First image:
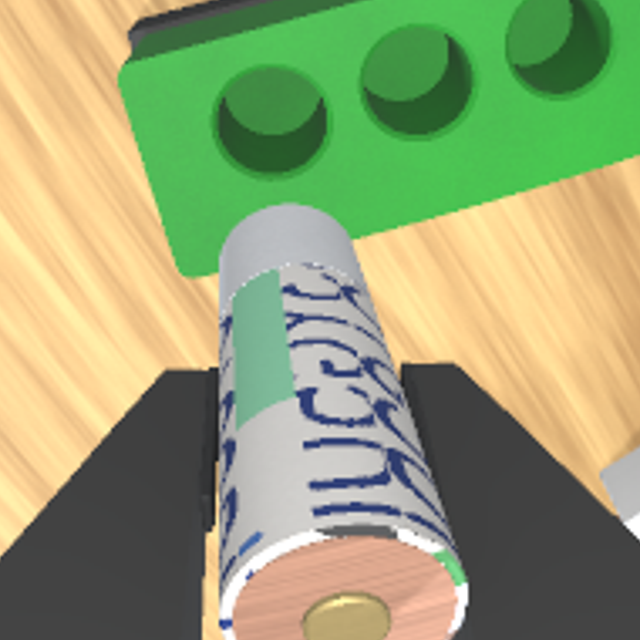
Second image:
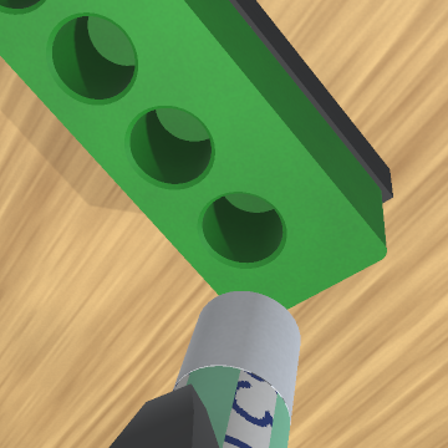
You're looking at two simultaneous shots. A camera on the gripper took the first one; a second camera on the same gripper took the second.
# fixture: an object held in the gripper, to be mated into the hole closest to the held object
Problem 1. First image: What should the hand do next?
Tilt the object's back end 3 deg left, pivoting on its tip. Shift the object 1.9 mm left and 8.3 mm to the near side. Then push it straight in.
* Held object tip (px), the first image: (287, 266)
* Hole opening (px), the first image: (272, 123)
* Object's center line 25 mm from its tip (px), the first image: (302, 359)
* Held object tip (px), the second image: (248, 333)
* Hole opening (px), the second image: (241, 231)
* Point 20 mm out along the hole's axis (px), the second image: (228, 282)
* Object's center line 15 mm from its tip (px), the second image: (233, 393)
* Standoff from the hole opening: 41.0 mm
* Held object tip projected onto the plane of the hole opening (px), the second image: (270, 214)
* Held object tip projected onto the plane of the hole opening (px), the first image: (284, 168)
